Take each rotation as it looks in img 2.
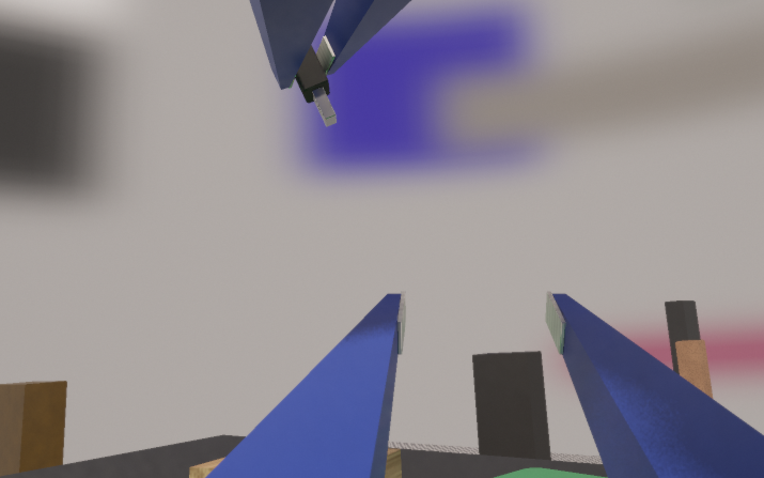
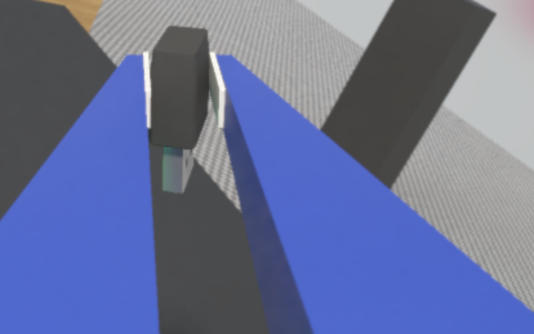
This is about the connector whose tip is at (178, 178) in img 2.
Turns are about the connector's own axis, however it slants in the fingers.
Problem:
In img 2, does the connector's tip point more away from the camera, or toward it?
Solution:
away
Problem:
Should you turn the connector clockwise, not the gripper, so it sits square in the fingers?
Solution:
no
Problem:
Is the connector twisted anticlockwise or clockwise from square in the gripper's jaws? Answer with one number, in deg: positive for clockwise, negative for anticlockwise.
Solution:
+16
